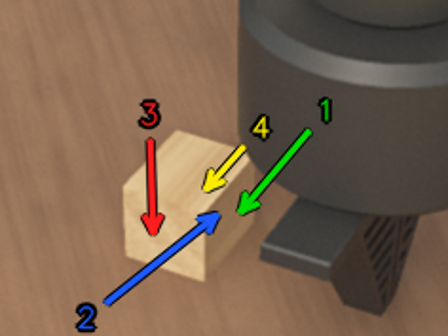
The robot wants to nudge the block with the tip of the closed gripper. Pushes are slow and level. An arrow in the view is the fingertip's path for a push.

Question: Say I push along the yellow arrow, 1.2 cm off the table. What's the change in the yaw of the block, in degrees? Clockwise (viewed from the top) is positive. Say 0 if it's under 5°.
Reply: 0
